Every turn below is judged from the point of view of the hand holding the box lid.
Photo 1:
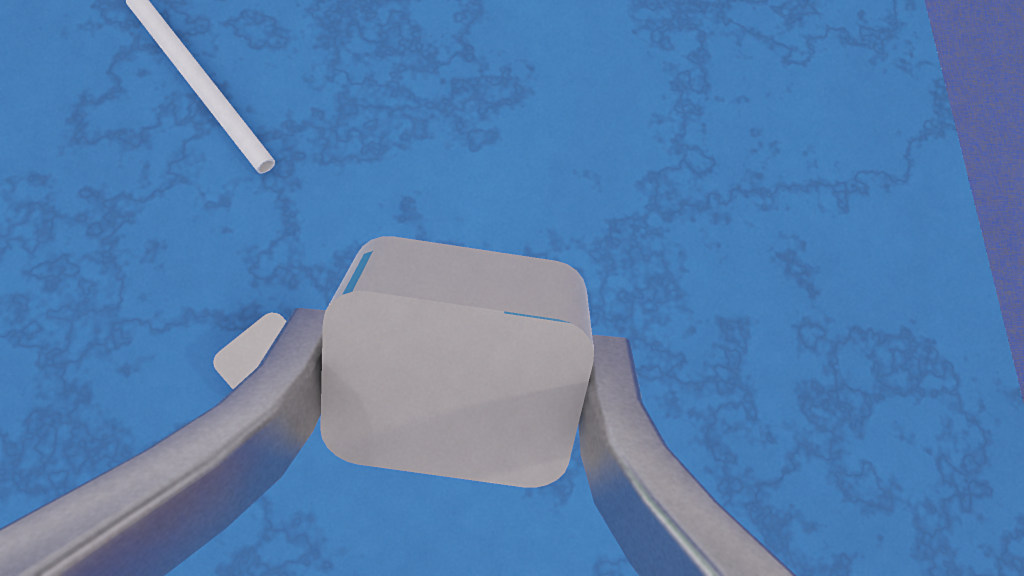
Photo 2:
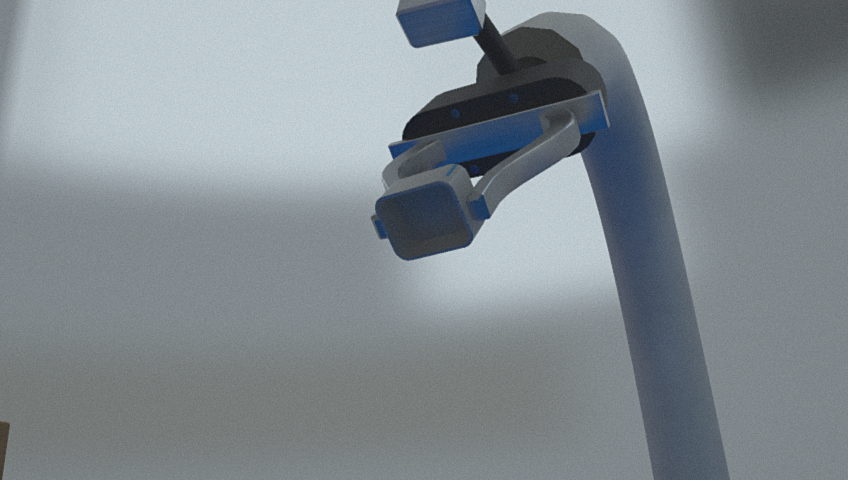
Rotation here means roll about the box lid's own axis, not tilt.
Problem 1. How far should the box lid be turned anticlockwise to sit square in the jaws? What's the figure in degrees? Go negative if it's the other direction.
4

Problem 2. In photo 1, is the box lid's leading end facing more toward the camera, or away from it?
Away
